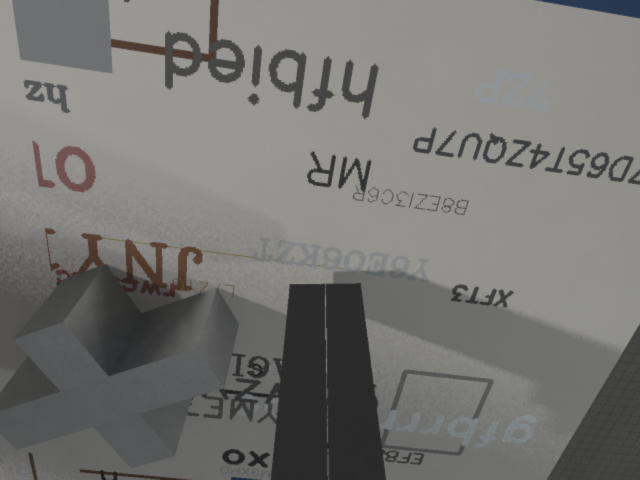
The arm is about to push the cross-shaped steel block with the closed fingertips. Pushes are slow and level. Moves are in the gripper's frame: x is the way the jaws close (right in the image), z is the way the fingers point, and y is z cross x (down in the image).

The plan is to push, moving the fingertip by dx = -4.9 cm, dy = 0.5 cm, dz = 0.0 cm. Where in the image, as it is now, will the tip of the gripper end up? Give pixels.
(166, 315)

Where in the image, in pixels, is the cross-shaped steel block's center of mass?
(118, 367)

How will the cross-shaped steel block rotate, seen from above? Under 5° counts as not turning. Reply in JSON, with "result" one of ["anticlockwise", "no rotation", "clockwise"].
{"result": "anticlockwise"}
